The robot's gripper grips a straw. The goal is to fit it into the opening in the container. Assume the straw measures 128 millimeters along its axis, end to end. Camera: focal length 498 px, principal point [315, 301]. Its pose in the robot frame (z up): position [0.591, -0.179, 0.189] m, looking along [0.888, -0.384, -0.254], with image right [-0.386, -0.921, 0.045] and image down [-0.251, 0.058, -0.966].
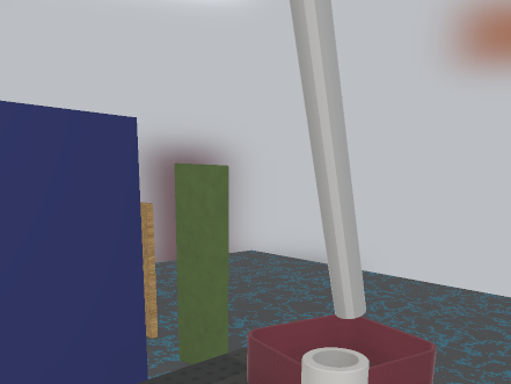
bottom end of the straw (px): [350, 311]
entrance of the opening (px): [335, 358]
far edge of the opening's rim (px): [336, 350]
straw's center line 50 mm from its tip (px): [327, 130]
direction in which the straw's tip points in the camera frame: [0.15, 0.88, 0.46]
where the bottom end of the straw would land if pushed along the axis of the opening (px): [347, 355]
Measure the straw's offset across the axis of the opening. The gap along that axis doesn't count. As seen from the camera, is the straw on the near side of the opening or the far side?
far
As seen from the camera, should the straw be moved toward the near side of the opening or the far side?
near
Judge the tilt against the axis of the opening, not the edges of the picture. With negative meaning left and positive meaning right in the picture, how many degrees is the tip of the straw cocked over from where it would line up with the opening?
10°
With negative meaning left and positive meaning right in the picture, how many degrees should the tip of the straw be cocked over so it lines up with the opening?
-10°
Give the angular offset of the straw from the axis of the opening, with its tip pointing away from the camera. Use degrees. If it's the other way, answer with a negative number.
+14
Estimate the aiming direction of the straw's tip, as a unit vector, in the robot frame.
[0.13, -0.26, -0.96]
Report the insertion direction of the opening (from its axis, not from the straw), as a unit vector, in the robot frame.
[0.00, 0.00, -1.00]
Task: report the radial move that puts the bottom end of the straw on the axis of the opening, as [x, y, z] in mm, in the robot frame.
[-0.9, 4.3, 0.0]
